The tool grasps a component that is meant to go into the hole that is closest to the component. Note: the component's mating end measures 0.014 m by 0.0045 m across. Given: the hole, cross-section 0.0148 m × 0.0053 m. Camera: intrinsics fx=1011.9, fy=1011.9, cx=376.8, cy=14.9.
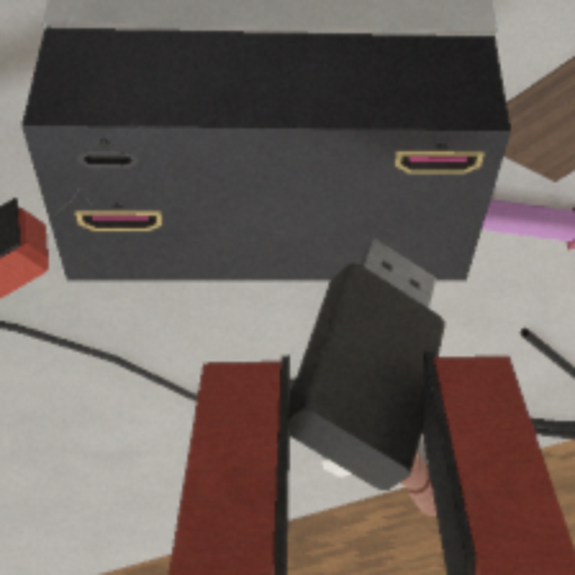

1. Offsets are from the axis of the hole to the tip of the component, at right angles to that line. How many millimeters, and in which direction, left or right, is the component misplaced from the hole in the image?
9 mm, left
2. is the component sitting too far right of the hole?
no
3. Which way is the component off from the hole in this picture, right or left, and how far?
Left, 9 mm
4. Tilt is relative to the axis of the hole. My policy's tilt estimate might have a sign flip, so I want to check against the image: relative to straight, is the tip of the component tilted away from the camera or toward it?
The tip is tilted away from the camera.
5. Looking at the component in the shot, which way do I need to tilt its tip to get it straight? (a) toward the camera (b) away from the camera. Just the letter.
a
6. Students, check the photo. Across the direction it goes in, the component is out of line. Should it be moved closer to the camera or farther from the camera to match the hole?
Closer
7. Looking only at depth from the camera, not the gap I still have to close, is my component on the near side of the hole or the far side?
It's on the far side.
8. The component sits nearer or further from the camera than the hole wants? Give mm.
Further, 3 mm.
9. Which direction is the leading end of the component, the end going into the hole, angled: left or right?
right
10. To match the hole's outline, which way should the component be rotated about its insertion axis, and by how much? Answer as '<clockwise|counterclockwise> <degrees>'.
counterclockwise 27
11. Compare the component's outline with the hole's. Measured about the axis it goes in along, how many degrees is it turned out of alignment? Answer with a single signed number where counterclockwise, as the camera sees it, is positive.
-27 degrees
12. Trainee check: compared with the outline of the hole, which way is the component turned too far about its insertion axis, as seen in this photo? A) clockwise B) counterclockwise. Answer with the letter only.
A
